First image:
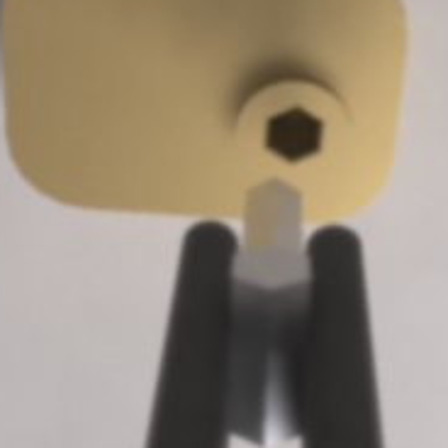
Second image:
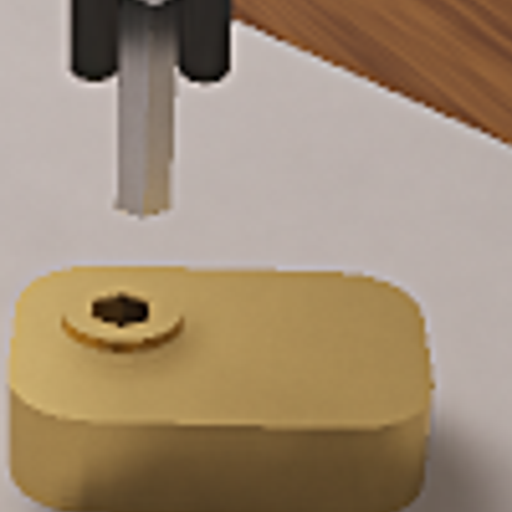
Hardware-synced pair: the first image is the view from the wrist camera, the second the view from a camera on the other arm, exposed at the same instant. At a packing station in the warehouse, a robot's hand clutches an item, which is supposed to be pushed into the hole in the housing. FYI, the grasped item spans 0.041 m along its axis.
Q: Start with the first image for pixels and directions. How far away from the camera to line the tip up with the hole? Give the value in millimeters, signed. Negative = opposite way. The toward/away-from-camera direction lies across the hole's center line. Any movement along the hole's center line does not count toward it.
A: -2
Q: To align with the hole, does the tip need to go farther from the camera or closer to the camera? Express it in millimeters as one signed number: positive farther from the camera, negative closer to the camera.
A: -2
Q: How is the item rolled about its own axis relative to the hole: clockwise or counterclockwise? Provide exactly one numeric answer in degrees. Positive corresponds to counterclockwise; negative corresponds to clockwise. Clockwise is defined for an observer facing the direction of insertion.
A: +2
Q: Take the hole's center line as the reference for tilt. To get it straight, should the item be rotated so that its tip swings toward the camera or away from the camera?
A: Toward the camera
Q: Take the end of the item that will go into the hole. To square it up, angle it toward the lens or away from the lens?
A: Toward the lens
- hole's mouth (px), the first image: (293, 135)
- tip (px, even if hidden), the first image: (273, 203)
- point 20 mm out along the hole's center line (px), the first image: (294, 212)
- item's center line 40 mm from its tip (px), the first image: (266, 406)
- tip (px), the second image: (143, 204)
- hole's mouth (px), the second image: (122, 309)
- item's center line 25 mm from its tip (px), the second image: (148, 21)
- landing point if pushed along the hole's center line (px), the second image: (141, 300)
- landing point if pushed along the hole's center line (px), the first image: (275, 151)
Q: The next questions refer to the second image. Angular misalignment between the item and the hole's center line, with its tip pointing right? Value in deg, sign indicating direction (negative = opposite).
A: 0
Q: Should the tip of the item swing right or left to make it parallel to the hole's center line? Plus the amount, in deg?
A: 0°
